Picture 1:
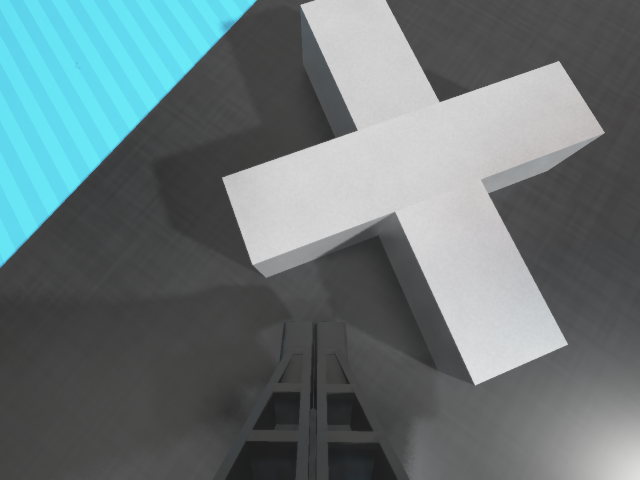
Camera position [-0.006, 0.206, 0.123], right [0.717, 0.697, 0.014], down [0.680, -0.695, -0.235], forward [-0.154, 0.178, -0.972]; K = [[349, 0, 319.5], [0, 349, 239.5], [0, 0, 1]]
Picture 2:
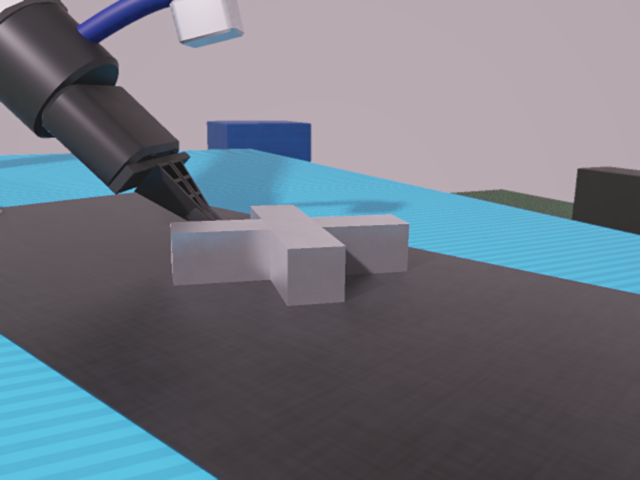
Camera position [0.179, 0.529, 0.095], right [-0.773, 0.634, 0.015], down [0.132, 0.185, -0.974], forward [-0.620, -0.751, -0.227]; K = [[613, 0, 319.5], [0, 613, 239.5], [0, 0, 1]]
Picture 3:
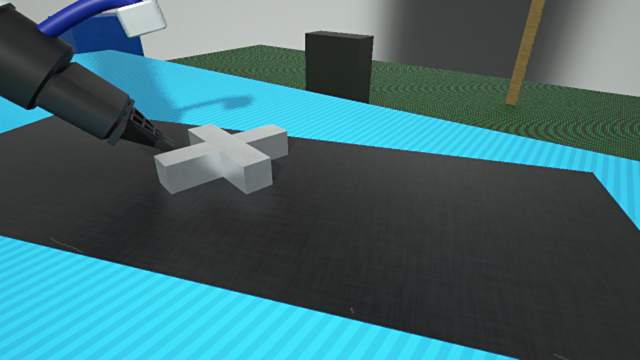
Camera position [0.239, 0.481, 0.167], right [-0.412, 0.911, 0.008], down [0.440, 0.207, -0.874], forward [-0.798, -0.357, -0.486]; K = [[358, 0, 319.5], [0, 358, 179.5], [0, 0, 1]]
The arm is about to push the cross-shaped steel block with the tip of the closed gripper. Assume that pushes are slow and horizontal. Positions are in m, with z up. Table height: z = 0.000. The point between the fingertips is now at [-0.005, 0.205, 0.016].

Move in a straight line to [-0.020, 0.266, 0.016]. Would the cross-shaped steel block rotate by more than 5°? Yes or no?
No

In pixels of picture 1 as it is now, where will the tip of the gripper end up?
[410, 165]

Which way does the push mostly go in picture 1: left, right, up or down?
up

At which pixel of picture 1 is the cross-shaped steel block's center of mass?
[406, 173]

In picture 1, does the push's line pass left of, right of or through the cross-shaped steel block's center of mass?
Through it

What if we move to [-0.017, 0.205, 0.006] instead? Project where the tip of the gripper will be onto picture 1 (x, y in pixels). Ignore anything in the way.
[288, 305]

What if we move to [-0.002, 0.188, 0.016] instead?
[279, 382]
